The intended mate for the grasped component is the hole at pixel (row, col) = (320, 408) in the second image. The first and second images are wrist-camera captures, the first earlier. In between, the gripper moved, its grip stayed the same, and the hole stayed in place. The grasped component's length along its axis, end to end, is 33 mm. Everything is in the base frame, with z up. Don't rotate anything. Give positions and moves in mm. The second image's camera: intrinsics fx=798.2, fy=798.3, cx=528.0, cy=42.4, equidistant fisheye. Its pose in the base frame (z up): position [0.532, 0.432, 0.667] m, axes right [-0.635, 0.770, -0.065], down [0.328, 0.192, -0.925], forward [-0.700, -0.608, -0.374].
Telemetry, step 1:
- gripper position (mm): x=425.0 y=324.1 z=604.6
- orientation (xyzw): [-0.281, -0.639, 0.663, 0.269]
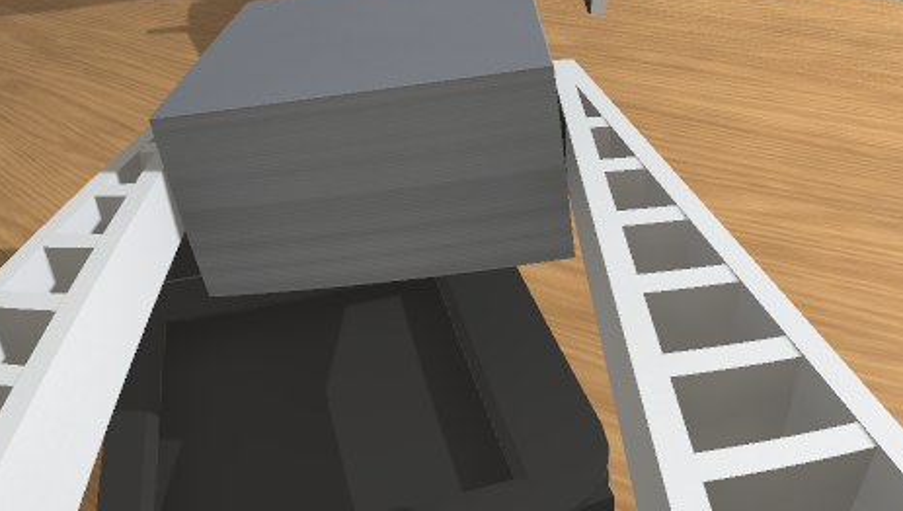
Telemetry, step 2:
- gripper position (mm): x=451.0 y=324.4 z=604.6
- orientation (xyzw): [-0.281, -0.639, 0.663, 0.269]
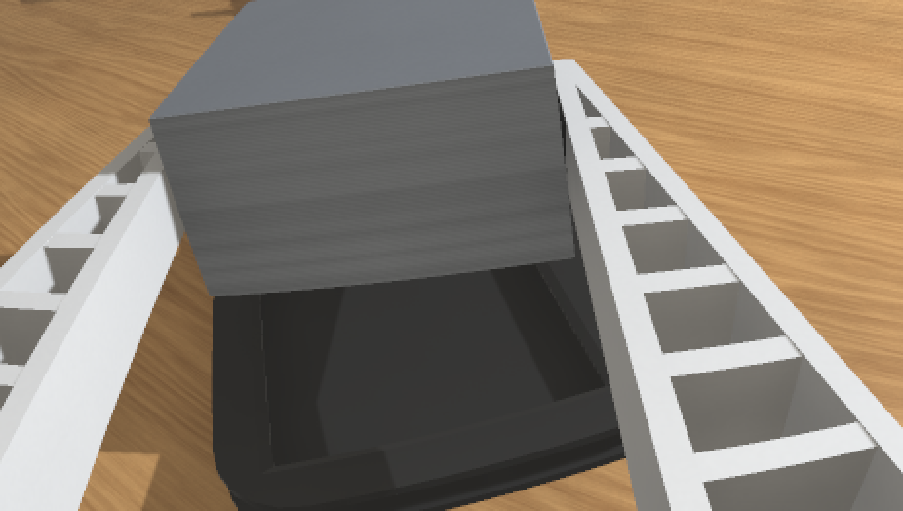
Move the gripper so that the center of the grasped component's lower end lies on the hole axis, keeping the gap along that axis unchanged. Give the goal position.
x=456.6 y=327.2 z=604.6

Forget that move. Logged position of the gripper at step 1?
x=425.0 y=324.1 z=604.6

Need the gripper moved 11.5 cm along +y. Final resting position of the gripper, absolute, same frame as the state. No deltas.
x=451.0 y=439.4 z=604.6
